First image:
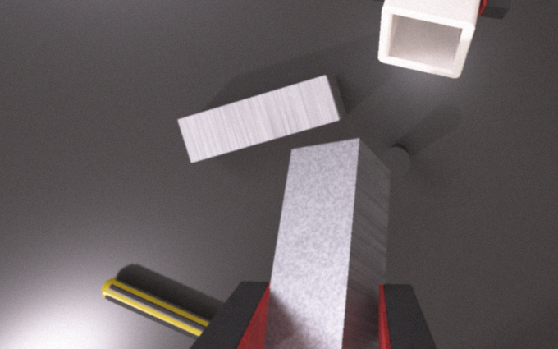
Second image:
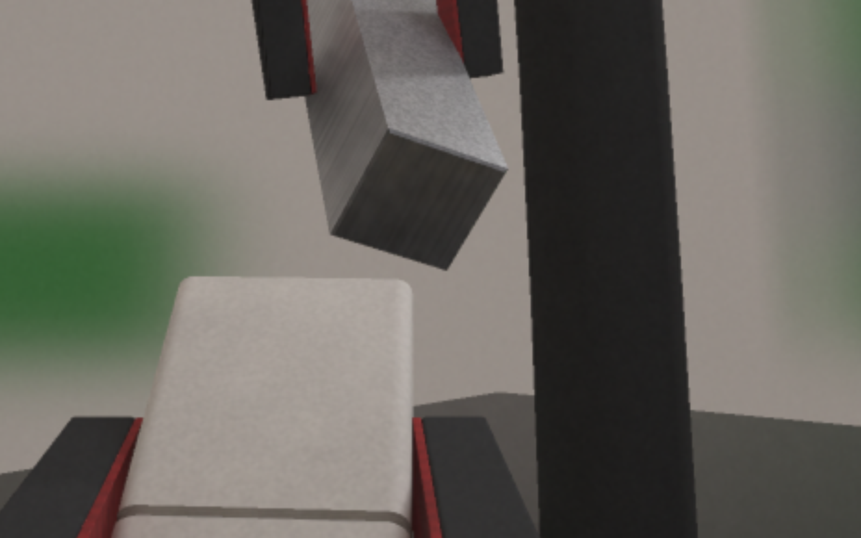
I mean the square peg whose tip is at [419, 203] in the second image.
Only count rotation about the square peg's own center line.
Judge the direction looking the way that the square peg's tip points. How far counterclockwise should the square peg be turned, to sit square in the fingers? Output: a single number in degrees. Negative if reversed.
-26

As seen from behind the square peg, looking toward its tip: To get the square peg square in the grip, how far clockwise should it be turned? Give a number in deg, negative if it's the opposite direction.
26

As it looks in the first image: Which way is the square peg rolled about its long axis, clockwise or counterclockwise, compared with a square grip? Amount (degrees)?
counterclockwise, 26°

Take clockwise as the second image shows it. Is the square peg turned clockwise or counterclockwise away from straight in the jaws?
clockwise
